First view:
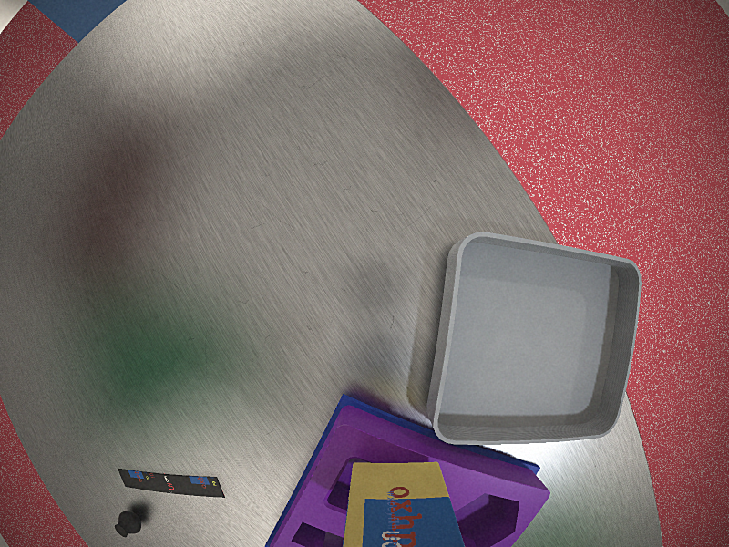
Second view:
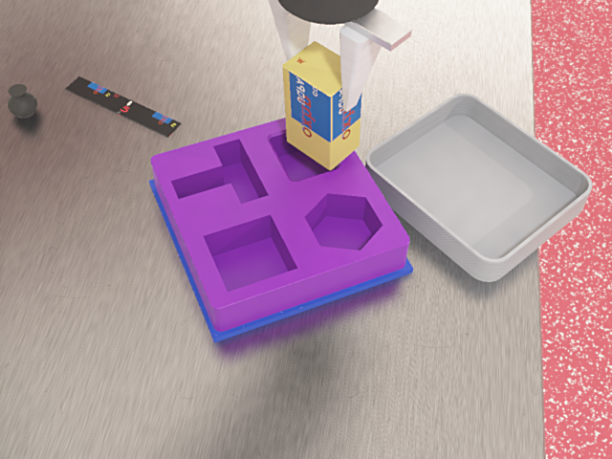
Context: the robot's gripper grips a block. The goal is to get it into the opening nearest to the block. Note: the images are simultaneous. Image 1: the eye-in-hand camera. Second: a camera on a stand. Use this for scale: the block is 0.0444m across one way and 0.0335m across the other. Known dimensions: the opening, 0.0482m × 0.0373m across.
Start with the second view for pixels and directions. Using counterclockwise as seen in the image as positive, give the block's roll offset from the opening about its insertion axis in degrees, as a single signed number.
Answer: 24
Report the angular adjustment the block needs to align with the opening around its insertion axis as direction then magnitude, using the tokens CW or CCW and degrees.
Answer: CW 24
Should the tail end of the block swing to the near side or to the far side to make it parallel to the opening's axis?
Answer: Far side
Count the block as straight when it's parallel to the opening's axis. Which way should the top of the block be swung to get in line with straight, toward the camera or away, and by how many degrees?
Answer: Away from the camera, 2°
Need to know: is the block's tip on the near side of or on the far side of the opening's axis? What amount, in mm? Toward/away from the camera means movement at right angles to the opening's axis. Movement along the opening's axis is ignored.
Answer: 2.9 mm to the far side
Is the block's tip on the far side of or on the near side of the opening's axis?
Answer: Far side
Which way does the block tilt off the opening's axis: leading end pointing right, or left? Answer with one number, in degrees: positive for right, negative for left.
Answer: 2
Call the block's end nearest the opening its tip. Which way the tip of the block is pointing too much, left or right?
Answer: It points too much to the right.
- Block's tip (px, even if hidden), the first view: [394, 487]
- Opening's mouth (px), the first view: [377, 497]
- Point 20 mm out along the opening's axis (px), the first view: [377, 518]
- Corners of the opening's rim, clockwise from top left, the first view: [351, 457], [430, 486], [399, 529], [324, 504]
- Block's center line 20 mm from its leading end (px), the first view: [396, 510]
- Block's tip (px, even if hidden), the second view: [323, 143]
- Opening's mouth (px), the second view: [303, 151]
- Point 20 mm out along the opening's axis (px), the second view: [303, 132]
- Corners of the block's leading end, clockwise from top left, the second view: [286, 140], [316, 116], [359, 145], [330, 170]
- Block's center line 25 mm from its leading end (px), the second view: [322, 119]
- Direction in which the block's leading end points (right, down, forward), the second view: [0.02, 0.59, 0.81]
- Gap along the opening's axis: 6.4 mm
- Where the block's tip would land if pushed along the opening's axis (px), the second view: [322, 149]
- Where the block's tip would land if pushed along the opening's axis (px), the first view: [394, 480]
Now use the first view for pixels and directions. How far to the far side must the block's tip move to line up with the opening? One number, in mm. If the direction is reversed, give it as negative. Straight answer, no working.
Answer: 11.0
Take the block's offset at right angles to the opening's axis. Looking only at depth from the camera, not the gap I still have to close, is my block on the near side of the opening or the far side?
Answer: It's on the near side.
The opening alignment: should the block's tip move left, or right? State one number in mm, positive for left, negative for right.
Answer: 9.9
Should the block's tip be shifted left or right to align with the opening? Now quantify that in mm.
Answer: 9.9 mm left
